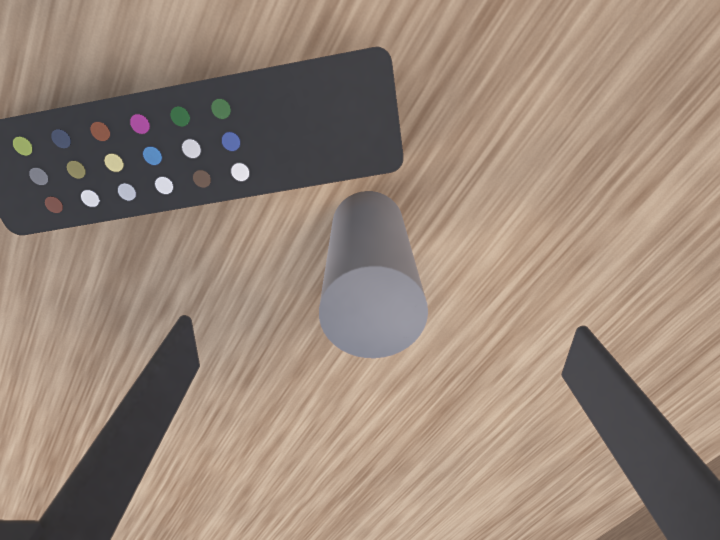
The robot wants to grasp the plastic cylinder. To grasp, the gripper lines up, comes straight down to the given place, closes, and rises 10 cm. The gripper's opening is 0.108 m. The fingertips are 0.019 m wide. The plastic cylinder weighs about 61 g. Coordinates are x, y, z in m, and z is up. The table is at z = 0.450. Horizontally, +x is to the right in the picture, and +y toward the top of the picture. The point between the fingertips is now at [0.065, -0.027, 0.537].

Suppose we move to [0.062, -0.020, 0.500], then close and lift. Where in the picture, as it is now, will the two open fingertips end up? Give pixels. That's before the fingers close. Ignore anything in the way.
[221, 265] and [518, 273]

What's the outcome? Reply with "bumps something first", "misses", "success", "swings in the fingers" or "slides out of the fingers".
success
